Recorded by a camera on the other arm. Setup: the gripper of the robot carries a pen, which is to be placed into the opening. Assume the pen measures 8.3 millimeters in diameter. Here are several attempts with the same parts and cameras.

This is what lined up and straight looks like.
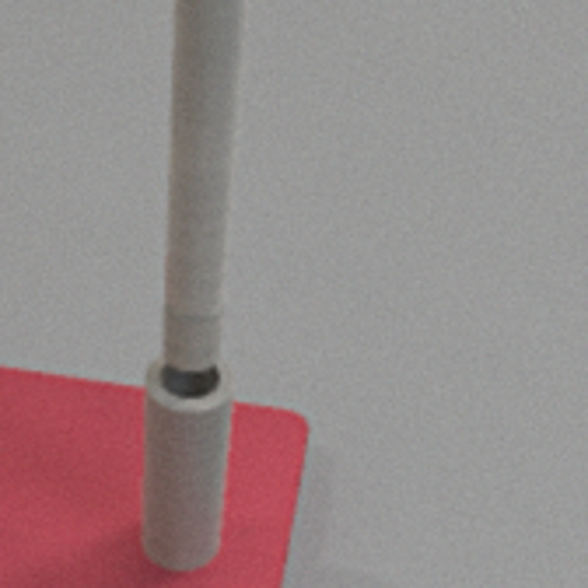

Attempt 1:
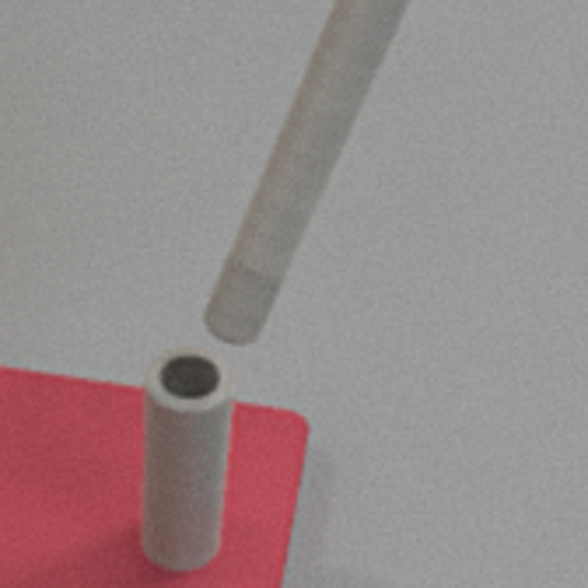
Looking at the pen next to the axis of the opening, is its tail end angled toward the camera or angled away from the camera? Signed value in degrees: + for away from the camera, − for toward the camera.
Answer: 13
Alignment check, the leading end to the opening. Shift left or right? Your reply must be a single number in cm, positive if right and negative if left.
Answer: -0.50
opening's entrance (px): (189, 376)

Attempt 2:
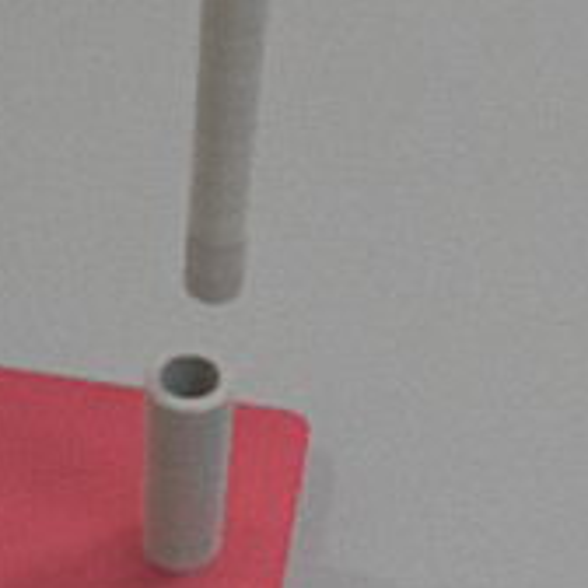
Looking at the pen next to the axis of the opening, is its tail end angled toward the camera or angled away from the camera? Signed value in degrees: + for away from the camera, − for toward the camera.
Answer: 0
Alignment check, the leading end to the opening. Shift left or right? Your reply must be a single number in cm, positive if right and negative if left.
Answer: -0.26
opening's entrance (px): (189, 376)

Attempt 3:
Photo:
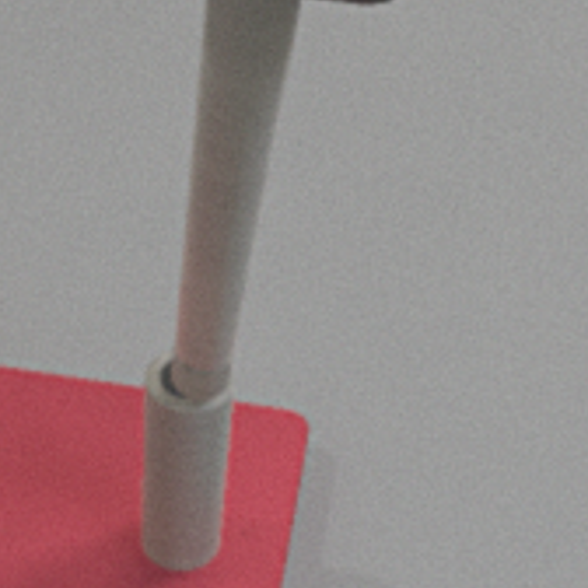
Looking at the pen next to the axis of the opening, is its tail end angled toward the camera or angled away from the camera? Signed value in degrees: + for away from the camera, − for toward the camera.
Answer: -22
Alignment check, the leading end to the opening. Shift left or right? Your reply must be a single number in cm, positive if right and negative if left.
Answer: -0.15
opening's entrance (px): (189, 376)

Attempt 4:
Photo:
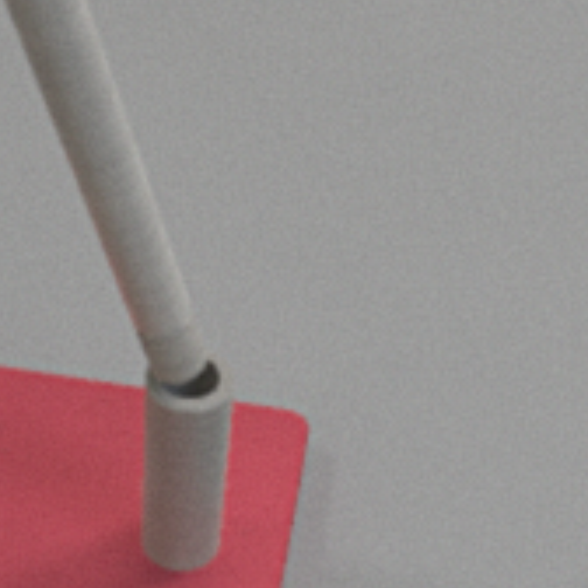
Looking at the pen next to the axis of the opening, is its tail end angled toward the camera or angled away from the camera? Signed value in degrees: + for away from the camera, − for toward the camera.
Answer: -6
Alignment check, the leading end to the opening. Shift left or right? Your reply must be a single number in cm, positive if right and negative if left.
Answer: 0.15
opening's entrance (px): (189, 376)

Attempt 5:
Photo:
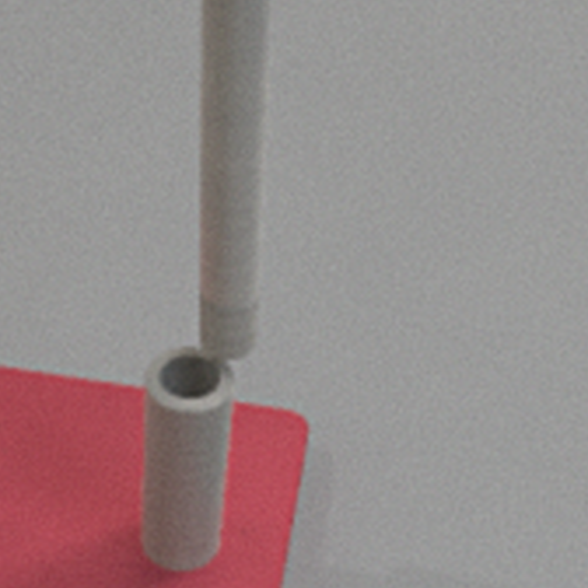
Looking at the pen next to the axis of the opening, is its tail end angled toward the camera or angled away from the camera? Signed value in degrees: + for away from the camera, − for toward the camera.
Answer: -2
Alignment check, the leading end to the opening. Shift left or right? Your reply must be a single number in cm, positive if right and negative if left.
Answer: -0.52
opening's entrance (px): (189, 376)

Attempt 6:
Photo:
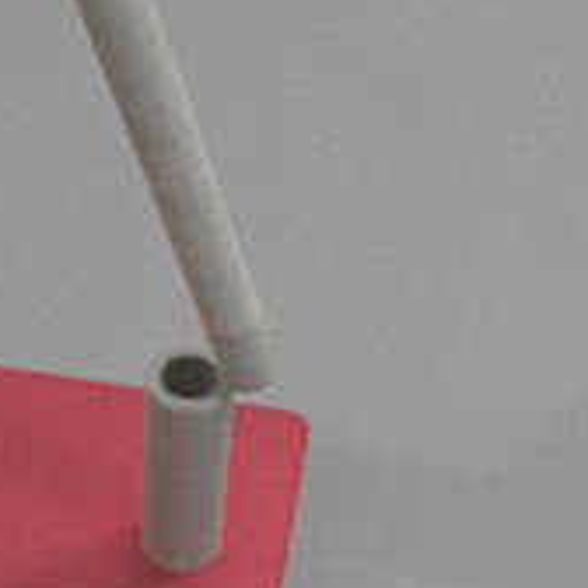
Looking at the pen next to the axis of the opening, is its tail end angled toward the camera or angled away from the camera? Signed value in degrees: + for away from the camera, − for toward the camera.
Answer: 3
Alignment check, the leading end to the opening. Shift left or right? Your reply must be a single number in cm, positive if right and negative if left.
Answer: -0.93
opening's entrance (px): (189, 376)

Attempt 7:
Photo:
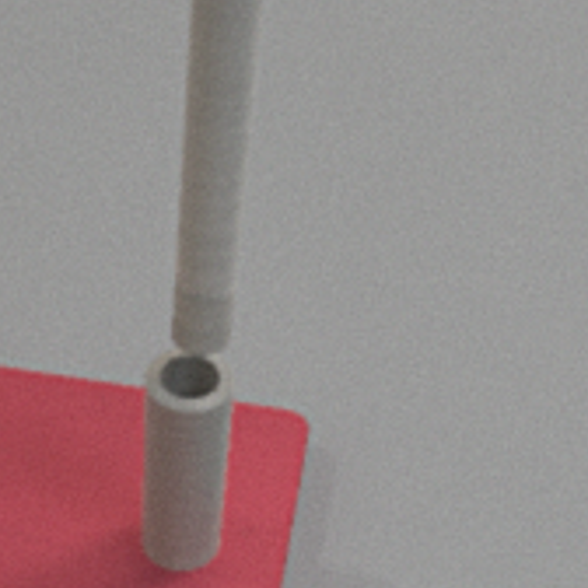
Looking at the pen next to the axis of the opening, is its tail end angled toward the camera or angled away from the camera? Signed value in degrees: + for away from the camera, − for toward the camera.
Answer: 2
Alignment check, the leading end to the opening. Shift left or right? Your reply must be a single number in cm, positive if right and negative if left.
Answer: -0.12
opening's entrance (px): (189, 376)
